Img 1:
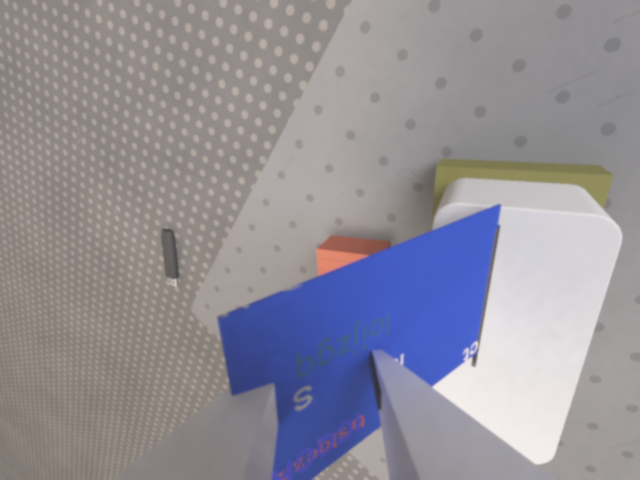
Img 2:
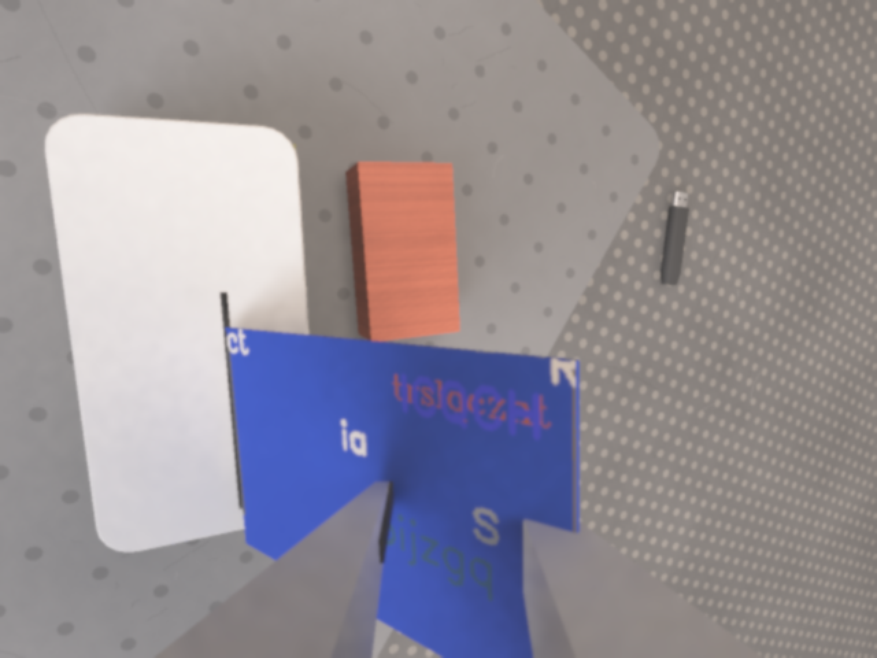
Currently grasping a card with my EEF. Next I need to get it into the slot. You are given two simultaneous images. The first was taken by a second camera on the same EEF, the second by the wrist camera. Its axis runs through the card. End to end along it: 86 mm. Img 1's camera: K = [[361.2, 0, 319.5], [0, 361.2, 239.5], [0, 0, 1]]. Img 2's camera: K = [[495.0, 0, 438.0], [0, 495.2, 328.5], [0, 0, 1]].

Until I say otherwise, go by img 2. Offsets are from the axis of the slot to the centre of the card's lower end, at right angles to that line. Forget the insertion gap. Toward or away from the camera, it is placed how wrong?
Too far away from the camera

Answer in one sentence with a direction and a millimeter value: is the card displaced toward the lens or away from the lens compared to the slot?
It is displaced 7.8 mm away from the lens.

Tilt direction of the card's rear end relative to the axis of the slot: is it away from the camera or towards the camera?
towards

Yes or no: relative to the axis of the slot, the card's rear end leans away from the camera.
no

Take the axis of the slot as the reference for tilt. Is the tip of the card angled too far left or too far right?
Too far left

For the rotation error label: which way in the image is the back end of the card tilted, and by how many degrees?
Right, 29.7°

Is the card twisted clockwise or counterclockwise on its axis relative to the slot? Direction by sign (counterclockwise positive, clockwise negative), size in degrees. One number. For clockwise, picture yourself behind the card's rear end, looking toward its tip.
0.0

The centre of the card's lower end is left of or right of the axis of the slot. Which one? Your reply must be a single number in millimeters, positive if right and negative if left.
0.9

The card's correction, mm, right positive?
-0.9 mm
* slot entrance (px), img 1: (484, 301)
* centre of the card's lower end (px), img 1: (487, 284)
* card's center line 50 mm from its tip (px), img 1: (374, 353)
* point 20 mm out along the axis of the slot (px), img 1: (483, 337)
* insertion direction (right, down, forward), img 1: [0.40, -0.36, 0.84]
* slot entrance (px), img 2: (233, 403)
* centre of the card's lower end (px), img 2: (237, 438)
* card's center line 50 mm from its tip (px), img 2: (386, 489)
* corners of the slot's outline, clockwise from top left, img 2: (219, 294), (227, 294), (246, 505), (238, 507)
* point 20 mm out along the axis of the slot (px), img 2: (233, 429)
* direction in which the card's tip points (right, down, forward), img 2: [-0.79, -0.05, 0.61]
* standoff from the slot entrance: 2.6 mm
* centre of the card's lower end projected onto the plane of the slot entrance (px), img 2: (237, 434)
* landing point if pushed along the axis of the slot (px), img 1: (487, 281)
